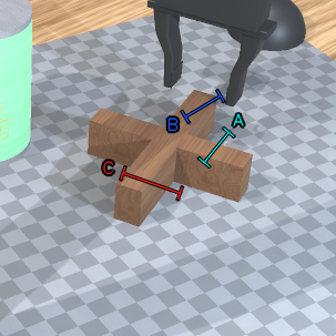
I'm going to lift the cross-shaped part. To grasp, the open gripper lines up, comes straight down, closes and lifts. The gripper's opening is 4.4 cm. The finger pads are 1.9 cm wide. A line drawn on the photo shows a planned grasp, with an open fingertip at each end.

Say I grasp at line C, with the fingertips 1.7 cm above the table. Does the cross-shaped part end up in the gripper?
Yes
